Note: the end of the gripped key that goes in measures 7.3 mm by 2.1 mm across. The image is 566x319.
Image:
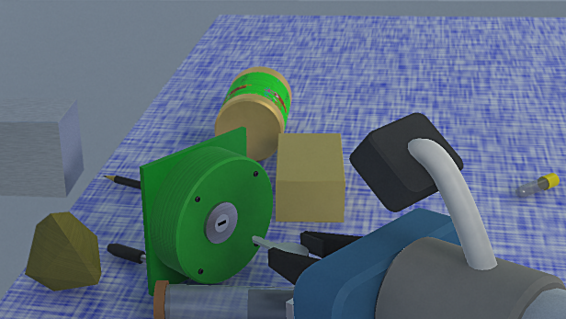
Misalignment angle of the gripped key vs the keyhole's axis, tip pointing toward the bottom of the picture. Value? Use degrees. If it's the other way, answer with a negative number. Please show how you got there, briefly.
Tip at (253, 237)
10 mm back along its center line: (264, 242)
If it were straight, that would be at (264, 242)
The difference has a component of 0.0 px toward the top of the picture
At about 1.5 px/mm, that's 0.0 / 1.5 = 0.0 mm
Its back end leans asin(0.0 / 10) = 0° that way
Final answer: 0
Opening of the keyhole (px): (222, 223)
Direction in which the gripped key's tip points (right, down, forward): [-0.63, -0.32, 0.71]
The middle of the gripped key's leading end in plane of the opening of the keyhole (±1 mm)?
No
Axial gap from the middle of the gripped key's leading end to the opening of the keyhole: 30.4 mm
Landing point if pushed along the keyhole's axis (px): (221, 223)
